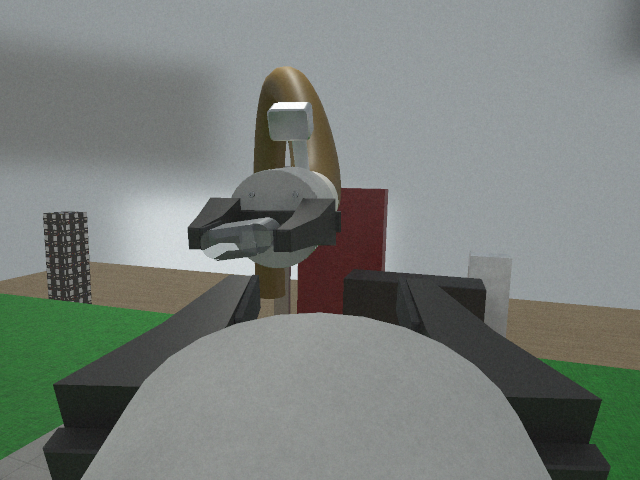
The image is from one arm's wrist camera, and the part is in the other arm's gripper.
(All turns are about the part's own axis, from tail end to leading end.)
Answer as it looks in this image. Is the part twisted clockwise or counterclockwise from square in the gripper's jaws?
Counterclockwise
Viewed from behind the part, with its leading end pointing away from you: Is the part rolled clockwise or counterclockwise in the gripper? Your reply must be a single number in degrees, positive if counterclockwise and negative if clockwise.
-9
